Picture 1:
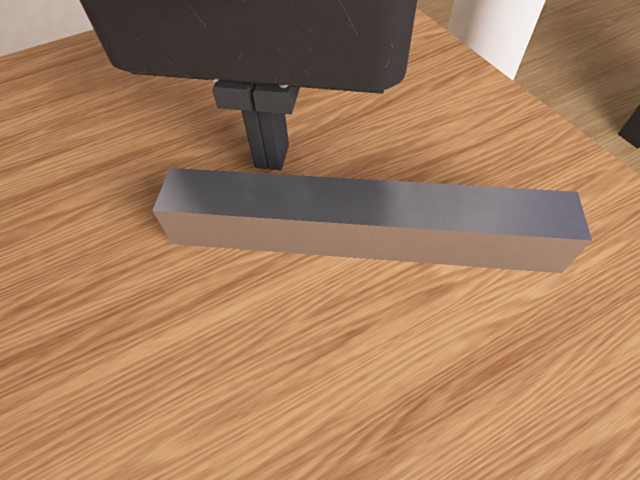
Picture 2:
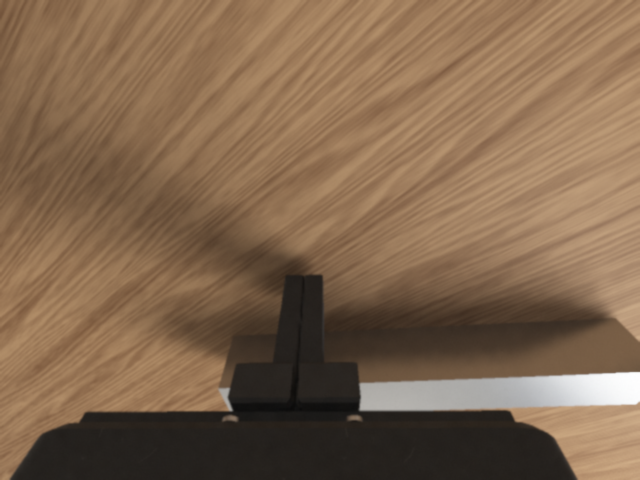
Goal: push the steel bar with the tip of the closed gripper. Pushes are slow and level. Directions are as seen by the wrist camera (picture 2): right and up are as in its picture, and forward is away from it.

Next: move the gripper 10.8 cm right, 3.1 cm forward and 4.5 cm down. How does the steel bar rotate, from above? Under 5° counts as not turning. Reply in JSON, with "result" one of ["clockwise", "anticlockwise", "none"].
{"result": "clockwise"}

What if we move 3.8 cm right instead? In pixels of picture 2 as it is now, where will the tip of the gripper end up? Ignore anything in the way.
[386, 291]

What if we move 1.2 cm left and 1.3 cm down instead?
[280, 319]
